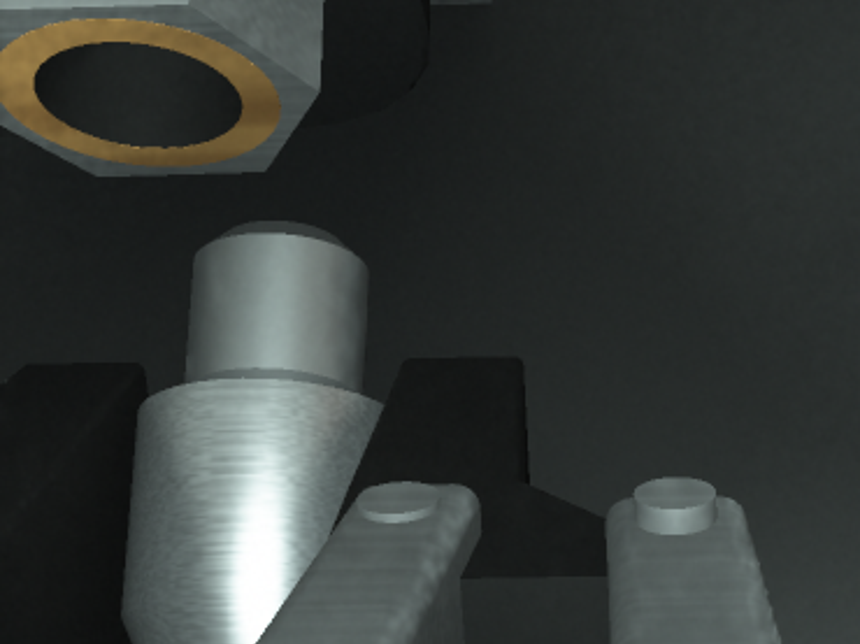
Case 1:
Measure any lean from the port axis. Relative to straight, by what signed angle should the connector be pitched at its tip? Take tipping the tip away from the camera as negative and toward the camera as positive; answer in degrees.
-2.6°
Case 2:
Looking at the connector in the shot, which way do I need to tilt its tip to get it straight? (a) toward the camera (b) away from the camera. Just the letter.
b
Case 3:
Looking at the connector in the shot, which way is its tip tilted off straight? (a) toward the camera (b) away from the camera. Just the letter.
a
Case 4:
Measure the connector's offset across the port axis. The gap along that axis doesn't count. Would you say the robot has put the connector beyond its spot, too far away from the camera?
Yes
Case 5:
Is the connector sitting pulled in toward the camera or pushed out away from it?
Pushed out away from the camera, 13 mm.
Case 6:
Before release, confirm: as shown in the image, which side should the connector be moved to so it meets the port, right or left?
Left
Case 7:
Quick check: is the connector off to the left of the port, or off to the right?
It's off to the right.
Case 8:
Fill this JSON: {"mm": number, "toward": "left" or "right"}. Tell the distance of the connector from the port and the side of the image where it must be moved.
{"mm": 10, "toward": "left"}
